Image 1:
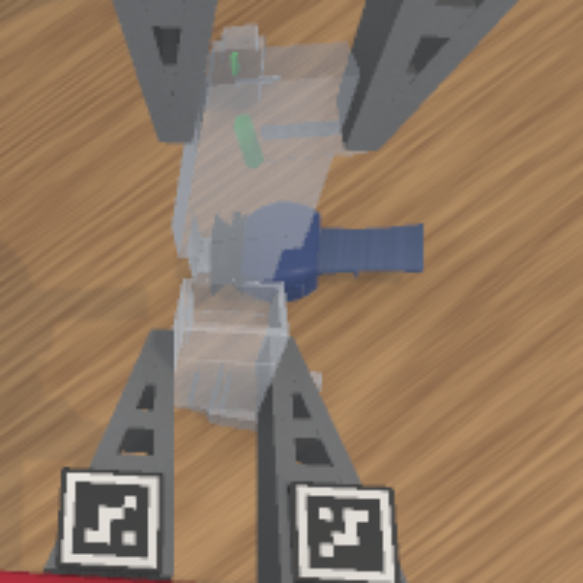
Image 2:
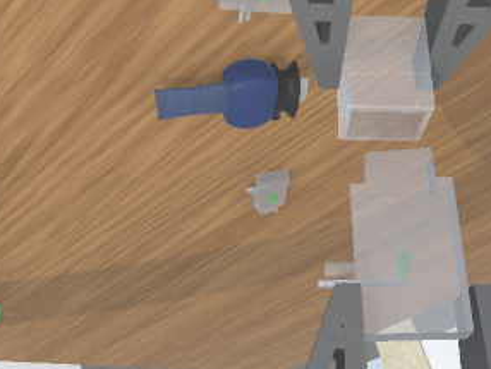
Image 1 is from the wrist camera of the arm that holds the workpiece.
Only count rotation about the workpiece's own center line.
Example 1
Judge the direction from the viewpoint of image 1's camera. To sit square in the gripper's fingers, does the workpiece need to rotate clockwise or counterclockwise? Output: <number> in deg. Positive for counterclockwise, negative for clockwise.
-10
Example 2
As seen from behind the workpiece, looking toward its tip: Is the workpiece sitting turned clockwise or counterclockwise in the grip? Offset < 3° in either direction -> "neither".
Counterclockwise
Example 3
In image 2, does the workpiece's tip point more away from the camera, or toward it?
Away
